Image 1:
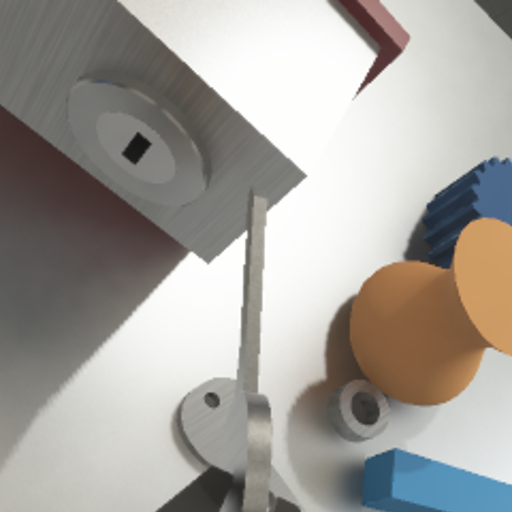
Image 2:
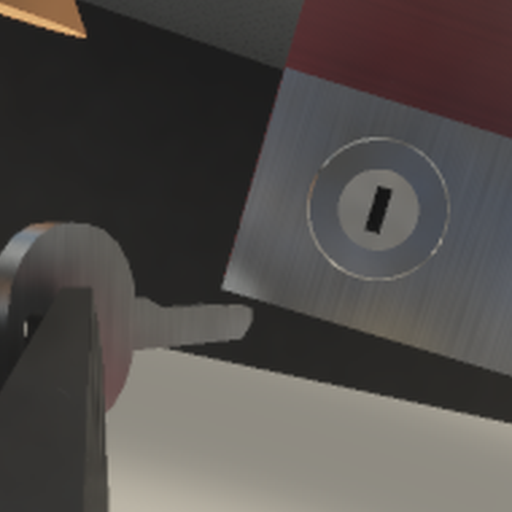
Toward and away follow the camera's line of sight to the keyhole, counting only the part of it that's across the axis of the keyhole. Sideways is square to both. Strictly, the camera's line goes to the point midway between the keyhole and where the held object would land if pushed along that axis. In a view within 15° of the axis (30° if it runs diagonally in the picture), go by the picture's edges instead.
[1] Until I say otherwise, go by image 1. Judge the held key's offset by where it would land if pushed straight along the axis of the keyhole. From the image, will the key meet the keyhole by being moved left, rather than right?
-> Yes
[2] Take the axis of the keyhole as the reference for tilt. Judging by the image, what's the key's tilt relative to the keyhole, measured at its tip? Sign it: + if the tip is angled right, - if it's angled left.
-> -22°
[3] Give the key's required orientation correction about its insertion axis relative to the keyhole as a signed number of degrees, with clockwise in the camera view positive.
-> 16°
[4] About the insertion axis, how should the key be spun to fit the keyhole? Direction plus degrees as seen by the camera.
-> CW 16°
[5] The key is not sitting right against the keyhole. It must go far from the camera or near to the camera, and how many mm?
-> Far from the camera, by 19 mm.
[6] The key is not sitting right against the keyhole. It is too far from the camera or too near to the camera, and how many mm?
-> Too near to the camera, by 19 mm.
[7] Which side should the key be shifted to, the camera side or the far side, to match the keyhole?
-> The far side, 19 mm.
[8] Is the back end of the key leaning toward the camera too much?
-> No
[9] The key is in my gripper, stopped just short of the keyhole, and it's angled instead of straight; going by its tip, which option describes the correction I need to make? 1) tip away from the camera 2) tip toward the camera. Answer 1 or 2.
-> 1
